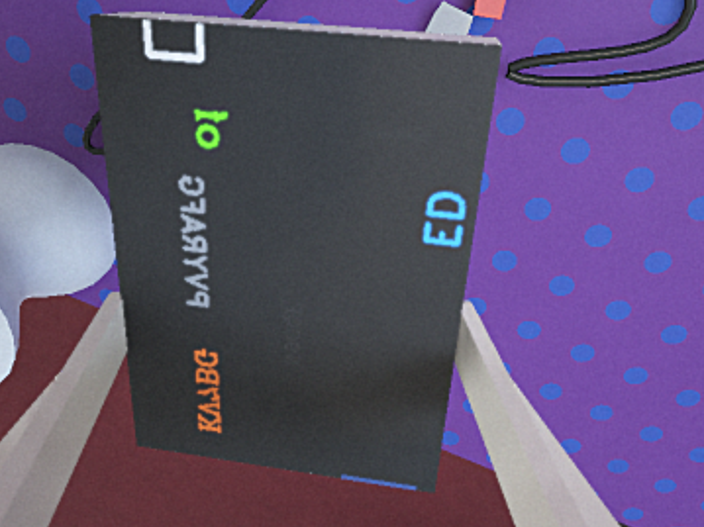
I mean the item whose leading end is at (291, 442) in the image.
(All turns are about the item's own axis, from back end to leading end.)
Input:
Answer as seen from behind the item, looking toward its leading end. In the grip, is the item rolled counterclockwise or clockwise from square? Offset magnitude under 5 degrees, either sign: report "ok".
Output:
Clockwise
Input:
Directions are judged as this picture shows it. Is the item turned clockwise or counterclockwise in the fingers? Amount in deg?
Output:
13 degrees clockwise
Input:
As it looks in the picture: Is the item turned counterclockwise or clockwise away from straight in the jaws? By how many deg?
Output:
13 degrees clockwise
